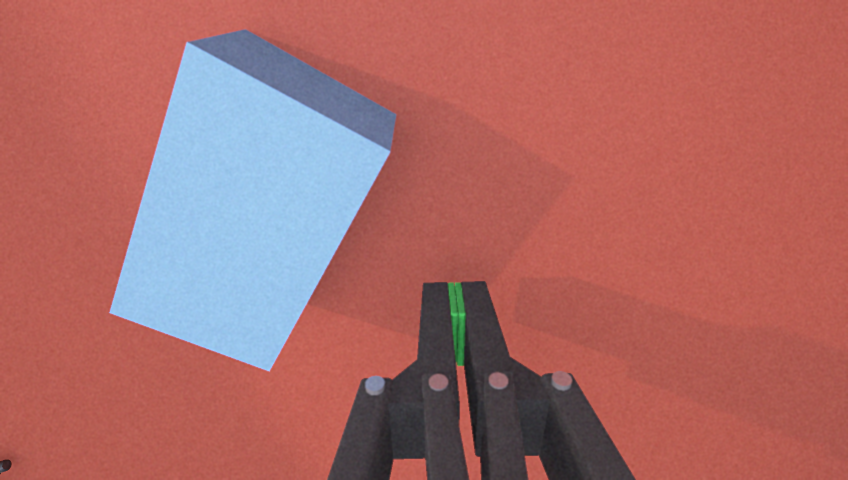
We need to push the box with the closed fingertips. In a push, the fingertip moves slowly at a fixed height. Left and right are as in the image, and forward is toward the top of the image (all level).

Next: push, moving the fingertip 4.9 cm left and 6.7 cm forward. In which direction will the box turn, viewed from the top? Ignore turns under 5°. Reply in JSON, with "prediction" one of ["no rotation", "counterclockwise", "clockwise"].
{"prediction": "counterclockwise"}

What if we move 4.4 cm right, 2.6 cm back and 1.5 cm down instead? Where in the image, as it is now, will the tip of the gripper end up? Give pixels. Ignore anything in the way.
(558, 334)

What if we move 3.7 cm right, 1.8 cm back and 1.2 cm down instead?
(545, 324)

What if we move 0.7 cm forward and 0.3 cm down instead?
(453, 286)

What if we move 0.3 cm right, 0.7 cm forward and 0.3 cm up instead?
(465, 294)

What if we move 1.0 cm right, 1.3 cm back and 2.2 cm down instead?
(474, 298)

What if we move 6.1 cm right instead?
(633, 306)
